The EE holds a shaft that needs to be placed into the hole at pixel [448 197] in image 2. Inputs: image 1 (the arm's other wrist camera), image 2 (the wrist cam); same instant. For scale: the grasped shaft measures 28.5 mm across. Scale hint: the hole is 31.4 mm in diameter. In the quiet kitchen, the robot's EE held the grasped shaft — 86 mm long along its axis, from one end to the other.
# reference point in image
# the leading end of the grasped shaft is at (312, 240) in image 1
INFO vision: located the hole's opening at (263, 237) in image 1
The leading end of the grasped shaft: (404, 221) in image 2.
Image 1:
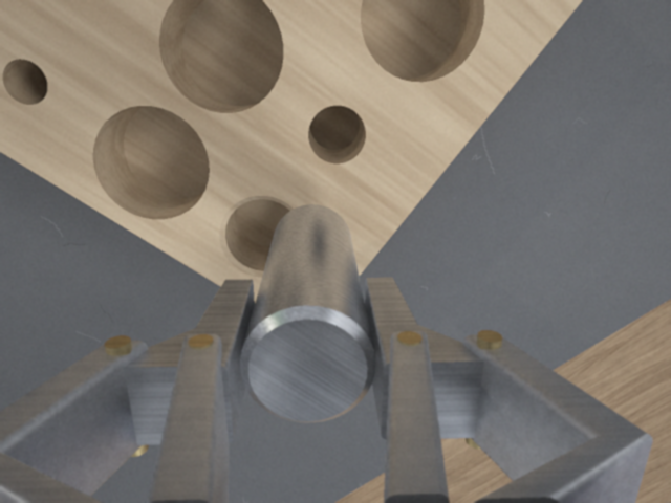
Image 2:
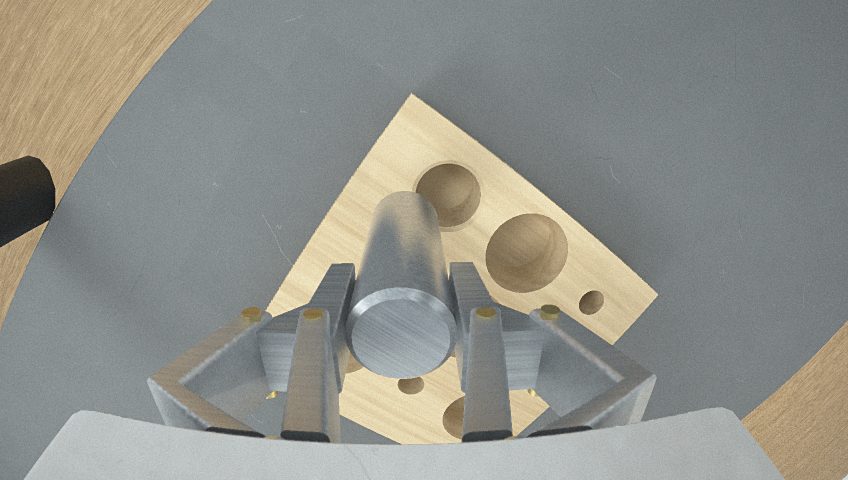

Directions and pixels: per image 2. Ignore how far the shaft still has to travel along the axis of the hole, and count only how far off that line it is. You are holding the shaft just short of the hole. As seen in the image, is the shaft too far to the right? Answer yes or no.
No
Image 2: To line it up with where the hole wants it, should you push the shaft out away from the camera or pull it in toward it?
Pull in
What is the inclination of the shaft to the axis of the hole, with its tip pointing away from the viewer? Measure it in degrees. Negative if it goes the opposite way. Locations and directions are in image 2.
-1
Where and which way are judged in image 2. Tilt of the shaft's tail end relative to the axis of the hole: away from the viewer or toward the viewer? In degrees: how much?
1 degree away
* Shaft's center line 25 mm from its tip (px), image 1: (311, 264)
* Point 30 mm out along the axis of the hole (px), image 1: (254, 266)
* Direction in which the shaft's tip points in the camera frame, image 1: [-0.03, -0.33, 0.94]
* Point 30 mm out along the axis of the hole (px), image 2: (455, 216)
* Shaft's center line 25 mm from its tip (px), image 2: (404, 244)
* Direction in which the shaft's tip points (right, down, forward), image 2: [-0.03, -0.38, 0.92]
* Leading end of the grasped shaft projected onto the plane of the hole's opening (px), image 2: (405, 208)
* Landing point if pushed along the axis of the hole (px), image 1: (313, 224)
